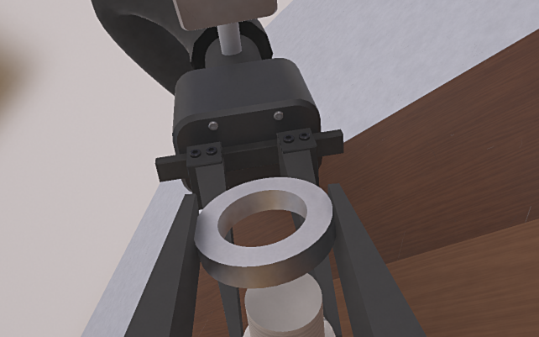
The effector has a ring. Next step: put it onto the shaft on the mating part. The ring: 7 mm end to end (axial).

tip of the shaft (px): (283, 296)
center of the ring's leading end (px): (266, 236)
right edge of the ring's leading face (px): (334, 223)
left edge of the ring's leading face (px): (199, 250)
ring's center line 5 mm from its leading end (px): (263, 221)
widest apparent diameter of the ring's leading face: 140 px
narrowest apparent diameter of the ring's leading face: 88 px
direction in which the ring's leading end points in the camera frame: [0.20, 0.92, 0.33]
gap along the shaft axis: 20.7 mm
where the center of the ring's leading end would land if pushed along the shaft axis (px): (273, 291)

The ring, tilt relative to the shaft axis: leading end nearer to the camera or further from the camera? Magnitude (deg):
6 degrees nearer

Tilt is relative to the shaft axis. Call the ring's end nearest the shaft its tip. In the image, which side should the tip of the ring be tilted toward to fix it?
Left

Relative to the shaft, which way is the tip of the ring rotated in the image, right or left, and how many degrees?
Right, 5 degrees

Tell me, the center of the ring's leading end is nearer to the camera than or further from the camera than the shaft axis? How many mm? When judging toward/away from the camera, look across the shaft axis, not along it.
2.3 mm further
